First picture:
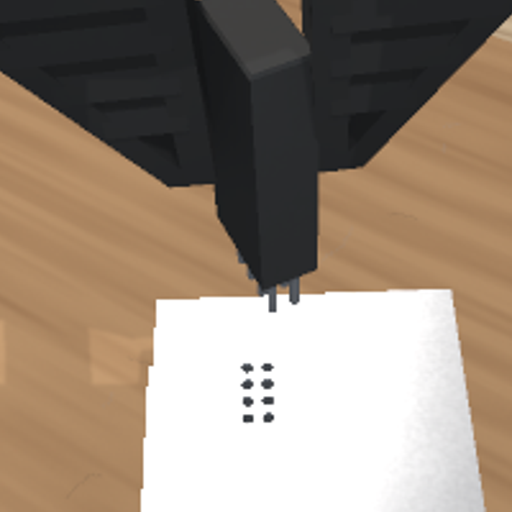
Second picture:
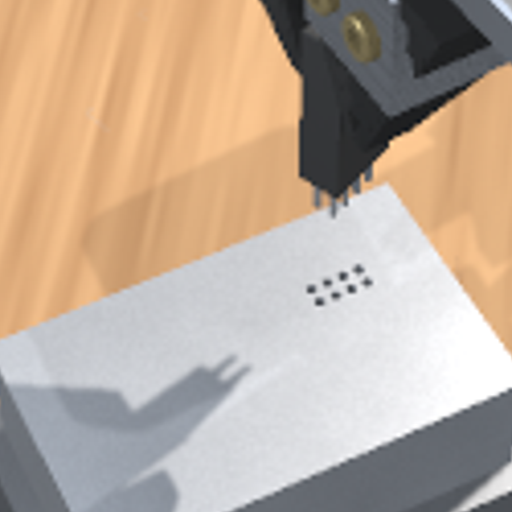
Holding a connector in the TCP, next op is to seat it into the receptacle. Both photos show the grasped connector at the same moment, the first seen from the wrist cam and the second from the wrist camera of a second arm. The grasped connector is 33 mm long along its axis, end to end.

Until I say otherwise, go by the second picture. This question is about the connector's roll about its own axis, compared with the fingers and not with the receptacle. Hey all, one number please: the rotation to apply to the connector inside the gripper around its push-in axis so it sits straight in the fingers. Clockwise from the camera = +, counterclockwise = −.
21°

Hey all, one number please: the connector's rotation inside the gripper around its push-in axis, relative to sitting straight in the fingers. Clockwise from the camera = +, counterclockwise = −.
-21°

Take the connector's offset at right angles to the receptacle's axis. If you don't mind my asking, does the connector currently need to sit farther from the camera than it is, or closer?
farther

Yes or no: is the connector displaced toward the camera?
Yes

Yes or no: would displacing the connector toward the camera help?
No

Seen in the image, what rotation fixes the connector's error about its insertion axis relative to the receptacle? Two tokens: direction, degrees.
clockwise 24
